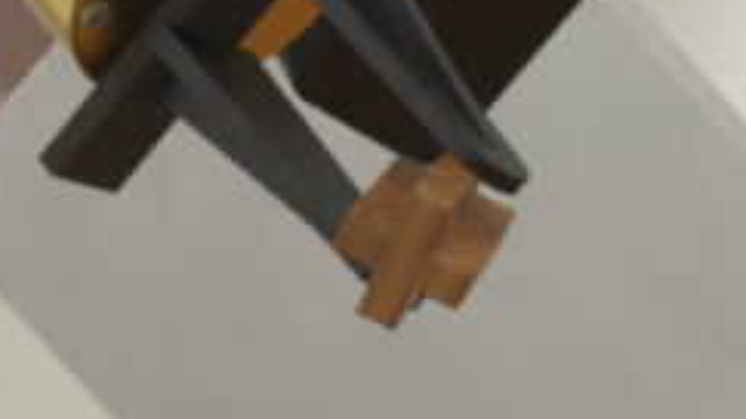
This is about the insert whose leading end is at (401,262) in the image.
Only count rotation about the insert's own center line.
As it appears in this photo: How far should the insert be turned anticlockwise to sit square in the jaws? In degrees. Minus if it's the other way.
-14.7
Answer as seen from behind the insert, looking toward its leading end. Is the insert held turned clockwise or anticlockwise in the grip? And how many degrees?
14.7° clockwise
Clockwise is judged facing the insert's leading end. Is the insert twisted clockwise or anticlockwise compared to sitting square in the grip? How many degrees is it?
14.7° anticlockwise
